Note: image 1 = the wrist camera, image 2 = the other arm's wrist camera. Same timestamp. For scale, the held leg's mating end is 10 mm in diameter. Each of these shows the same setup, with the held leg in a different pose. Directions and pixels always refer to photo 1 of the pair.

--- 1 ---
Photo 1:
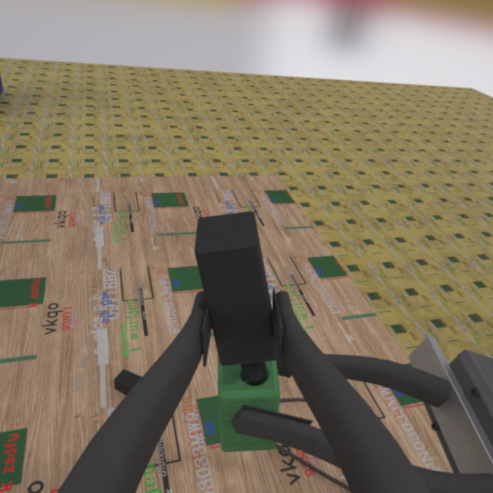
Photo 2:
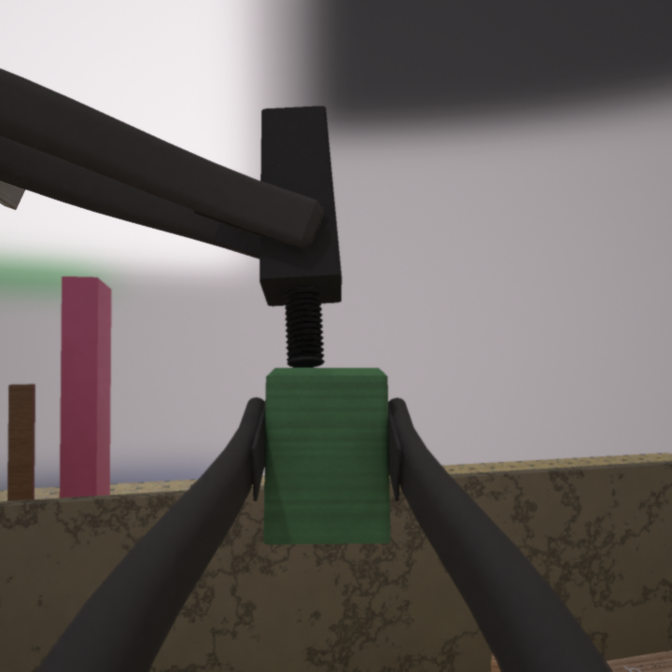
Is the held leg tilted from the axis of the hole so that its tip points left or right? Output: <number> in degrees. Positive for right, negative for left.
8
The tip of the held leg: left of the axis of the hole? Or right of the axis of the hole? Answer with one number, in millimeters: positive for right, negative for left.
0.0
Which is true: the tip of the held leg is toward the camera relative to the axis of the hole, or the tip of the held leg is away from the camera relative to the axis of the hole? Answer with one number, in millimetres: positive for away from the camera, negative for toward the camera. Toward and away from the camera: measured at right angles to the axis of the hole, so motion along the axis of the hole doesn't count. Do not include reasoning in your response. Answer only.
-0.3
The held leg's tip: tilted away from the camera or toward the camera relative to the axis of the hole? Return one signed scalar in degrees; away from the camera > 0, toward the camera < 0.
3
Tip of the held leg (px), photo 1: [254, 371]
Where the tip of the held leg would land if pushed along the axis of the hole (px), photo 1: [254, 374]
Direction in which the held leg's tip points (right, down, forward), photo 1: [0.13, 0.77, 0.62]

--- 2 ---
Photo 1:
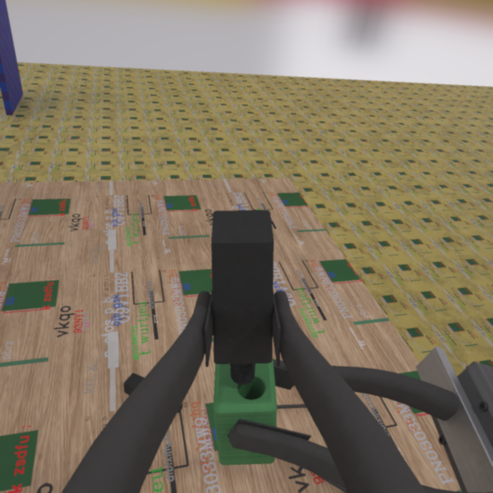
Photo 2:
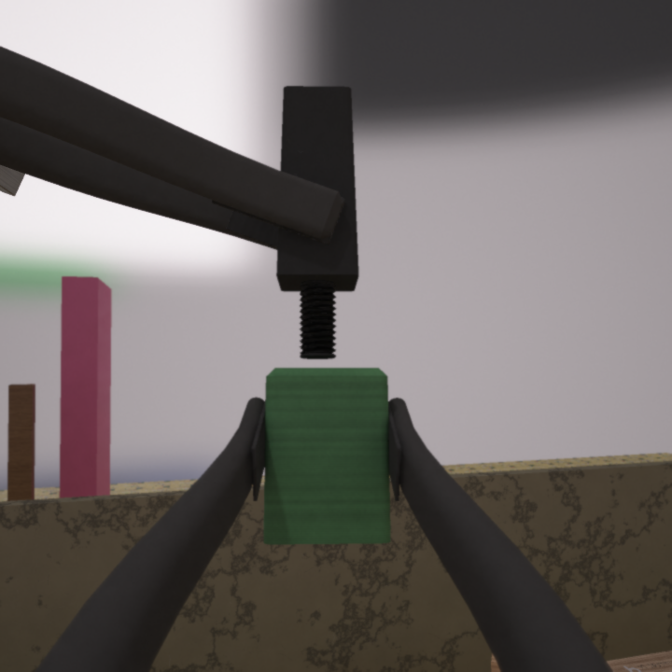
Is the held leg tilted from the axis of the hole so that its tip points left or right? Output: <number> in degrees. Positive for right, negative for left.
-1
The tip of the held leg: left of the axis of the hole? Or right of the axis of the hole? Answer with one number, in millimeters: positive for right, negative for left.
-3.3
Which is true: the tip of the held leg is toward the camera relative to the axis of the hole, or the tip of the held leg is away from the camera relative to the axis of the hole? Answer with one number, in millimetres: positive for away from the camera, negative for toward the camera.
2.8
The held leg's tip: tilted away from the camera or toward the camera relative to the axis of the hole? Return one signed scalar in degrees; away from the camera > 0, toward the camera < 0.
0
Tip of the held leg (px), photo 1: [242, 375]
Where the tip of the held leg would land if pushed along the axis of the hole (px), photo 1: [242, 381]
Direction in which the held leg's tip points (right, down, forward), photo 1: [0.00, 0.81, 0.58]

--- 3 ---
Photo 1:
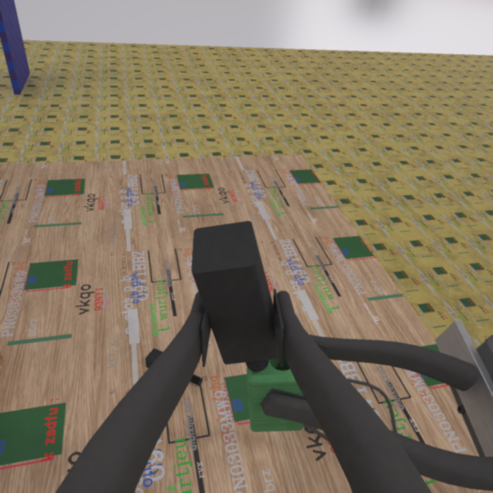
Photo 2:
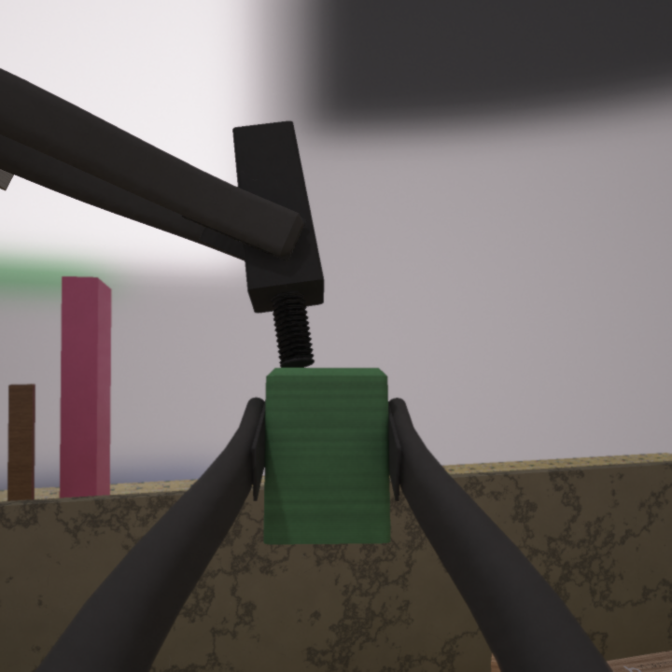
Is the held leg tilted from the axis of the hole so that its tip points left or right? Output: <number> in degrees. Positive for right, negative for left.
7
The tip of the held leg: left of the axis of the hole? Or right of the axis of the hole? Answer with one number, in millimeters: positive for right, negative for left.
-10.3
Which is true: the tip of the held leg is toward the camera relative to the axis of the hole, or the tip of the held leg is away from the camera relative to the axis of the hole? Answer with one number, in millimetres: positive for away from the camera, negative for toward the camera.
-3.3
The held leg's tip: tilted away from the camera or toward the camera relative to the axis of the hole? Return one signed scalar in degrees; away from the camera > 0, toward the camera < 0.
9
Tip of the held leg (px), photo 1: [257, 361]
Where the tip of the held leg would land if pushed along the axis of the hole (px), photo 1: [257, 365]
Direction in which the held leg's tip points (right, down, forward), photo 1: [0.16, 0.67, 0.73]

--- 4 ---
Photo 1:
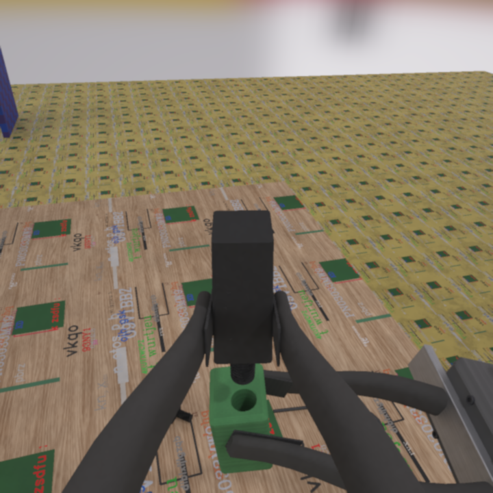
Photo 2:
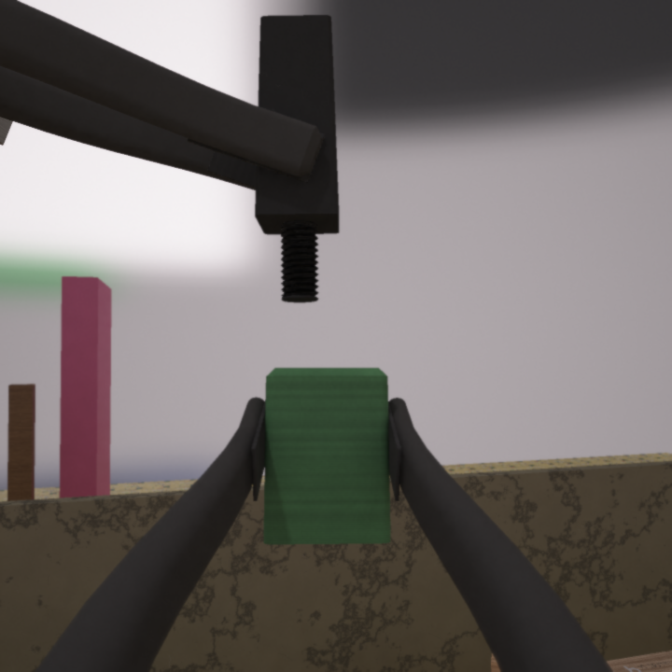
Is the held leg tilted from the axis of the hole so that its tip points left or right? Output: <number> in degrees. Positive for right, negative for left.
-5
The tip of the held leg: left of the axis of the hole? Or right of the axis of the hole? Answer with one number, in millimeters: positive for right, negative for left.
1.0
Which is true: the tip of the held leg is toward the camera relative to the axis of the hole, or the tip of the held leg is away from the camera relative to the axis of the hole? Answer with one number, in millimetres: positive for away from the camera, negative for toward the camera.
-1.9
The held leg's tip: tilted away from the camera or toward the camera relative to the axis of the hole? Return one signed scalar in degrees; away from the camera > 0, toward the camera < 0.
1
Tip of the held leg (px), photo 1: [242, 375]
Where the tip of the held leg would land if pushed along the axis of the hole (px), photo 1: [246, 402]
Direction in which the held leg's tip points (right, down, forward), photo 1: [0.00, 0.81, 0.58]

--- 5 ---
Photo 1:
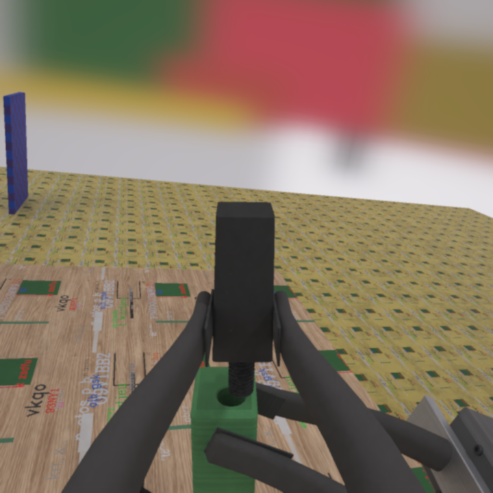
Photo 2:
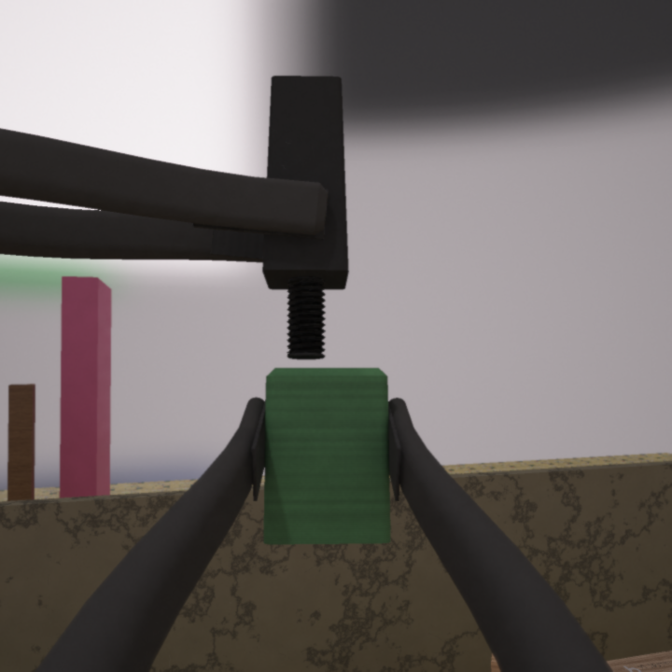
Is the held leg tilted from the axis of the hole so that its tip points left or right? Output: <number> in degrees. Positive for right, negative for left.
0
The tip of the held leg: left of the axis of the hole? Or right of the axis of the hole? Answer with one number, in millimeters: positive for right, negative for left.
3.6
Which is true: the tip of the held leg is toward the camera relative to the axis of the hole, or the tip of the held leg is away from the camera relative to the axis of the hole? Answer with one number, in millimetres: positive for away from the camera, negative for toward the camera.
-0.1
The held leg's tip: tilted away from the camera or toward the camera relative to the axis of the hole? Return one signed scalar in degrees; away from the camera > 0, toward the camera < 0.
0
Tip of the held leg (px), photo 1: [241, 389]
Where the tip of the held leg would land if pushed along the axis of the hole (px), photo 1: [240, 395]
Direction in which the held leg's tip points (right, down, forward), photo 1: [-0.02, 0.93, 0.36]

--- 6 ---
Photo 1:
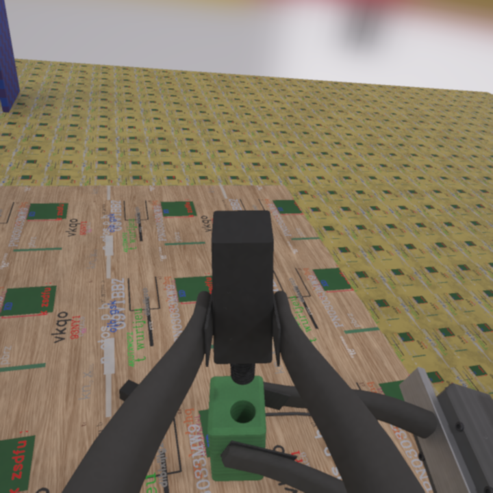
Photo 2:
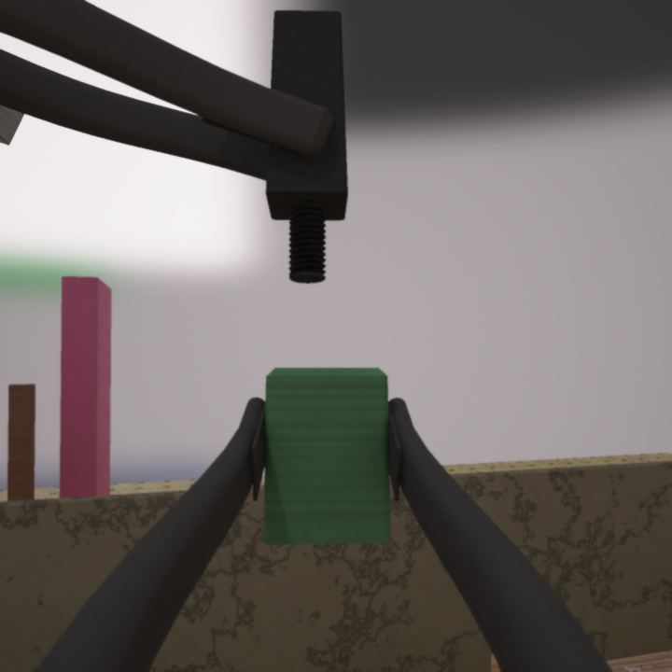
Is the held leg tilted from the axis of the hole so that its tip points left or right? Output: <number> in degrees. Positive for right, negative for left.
0
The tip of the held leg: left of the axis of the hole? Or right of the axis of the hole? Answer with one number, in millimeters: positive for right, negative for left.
0.0
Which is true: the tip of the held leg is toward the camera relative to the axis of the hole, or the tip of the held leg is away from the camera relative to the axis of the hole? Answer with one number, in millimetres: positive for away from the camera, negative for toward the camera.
0.0
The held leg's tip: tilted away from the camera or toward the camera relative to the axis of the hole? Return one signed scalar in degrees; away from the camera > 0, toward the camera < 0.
0
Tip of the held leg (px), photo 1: [242, 375]
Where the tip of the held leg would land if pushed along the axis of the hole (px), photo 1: [242, 410]
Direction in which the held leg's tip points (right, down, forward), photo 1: [0.00, 0.81, 0.58]
